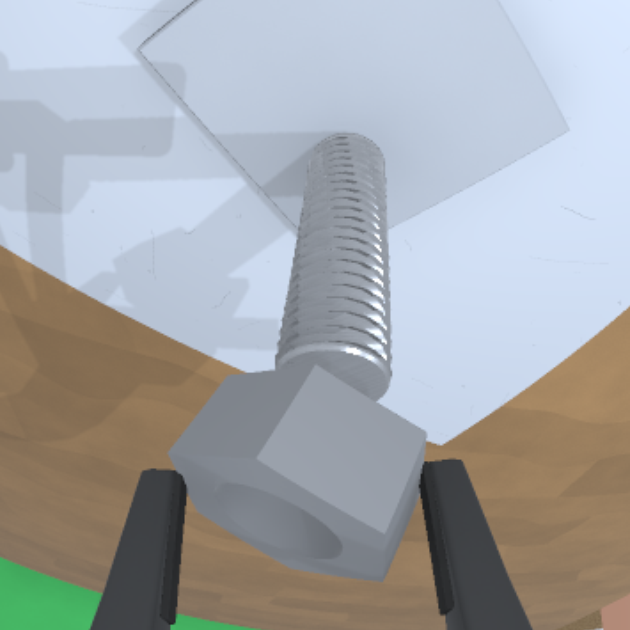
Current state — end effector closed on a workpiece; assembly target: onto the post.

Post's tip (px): [331, 383]
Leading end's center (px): [325, 438]
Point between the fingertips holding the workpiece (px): [302, 476]
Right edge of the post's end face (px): [386, 386]
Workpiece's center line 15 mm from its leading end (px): [290, 500]
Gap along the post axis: 11.0 mm
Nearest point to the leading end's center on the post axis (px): [327, 430]
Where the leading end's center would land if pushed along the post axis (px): [330, 392]
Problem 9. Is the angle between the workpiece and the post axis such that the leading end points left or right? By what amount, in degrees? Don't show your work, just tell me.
19.6° right
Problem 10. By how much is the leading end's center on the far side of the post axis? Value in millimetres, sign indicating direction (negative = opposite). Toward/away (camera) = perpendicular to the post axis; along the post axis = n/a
+3.1
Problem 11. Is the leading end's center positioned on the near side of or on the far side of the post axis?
Far side
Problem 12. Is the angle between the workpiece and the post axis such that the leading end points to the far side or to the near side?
Far side
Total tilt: 19.7°
